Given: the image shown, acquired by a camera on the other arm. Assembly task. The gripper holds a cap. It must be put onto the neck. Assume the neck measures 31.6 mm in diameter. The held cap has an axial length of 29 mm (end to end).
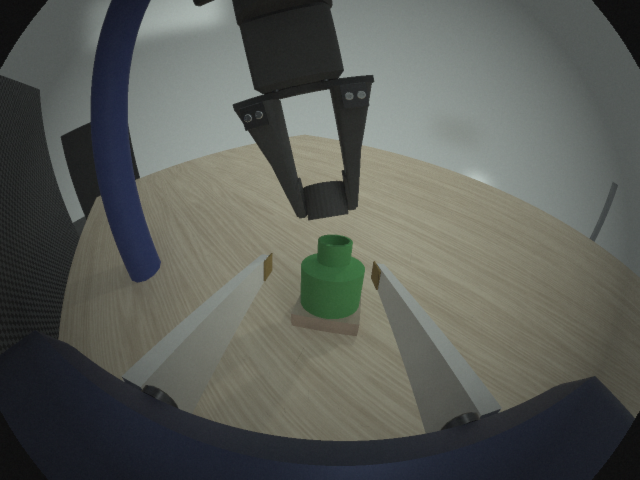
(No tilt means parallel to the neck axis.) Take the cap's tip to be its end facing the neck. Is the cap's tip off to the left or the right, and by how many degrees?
The right, 14°
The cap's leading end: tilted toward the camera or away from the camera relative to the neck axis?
toward
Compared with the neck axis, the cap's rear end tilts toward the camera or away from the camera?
away
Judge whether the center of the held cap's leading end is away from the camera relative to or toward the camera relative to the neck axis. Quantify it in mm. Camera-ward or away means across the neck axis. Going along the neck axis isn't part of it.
Unclear from this view: probably between 7 mm toward and 5 mm away. A closer look or another angle would help.
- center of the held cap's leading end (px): (328, 217)
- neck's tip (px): (335, 239)
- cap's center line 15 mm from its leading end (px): (325, 200)
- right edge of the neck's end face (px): (352, 241)
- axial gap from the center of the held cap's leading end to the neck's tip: 20 mm
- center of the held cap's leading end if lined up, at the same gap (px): (337, 218)
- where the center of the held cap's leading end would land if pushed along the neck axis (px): (326, 238)
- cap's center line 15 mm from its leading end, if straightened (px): (329, 200)
